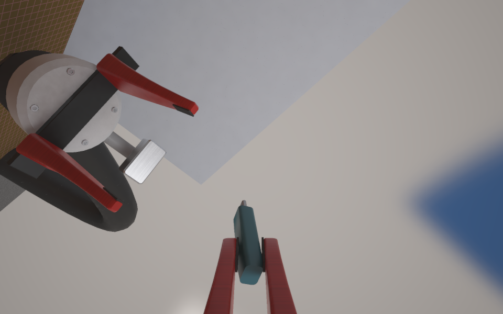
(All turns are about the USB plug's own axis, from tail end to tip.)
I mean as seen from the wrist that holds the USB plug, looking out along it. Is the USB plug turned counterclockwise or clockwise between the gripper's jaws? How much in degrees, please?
clockwise, 19°

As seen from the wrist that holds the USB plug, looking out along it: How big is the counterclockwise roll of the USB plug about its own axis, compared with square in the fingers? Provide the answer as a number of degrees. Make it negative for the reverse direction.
-19

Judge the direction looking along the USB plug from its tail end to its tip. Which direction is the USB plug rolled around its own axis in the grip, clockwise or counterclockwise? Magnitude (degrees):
clockwise, 19°

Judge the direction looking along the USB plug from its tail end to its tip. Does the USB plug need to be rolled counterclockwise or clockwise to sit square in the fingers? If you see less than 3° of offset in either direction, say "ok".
counterclockwise
